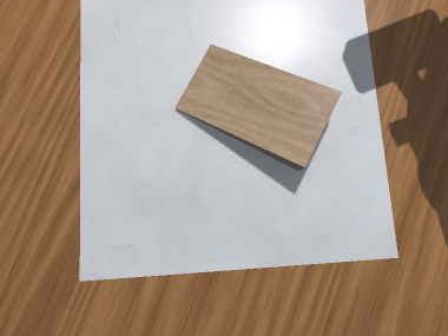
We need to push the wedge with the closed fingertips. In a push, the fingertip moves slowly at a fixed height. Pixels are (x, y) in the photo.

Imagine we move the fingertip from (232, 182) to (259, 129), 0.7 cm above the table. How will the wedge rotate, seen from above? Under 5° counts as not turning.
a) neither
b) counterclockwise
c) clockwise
a
